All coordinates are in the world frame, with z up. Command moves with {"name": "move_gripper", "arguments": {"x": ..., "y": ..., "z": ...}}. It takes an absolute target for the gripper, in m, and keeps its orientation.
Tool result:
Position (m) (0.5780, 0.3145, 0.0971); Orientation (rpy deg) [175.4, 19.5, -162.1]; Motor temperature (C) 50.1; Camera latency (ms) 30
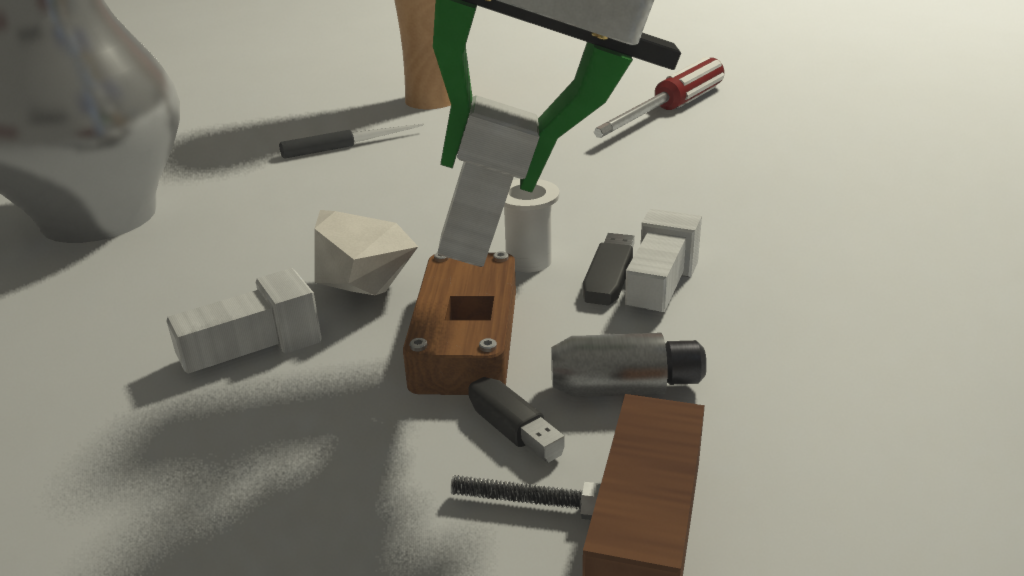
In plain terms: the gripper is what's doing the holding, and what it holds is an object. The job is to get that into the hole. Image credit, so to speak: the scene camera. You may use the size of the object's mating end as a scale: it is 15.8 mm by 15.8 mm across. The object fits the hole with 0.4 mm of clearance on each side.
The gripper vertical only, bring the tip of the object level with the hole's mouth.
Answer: {"name": "move_gripper", "arguments": {"x": 0.5780, "y": 0.3145, "z": 0.0677}}

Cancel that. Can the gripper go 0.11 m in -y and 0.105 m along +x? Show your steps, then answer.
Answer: Now at (0.5780, 0.3145, 0.0971)
Move by (0.1050, -0.1100, 0.0000)
x: 0.5780 + 0.1050 = 0.6830
y: 0.3145 - 0.1100 = 0.2045
z: 0.0971 + 0.0000 = 0.0971
Answer: {"name": "move_gripper", "arguments": {"x": 0.6830, "y": 0.2045, "z": 0.0971}}
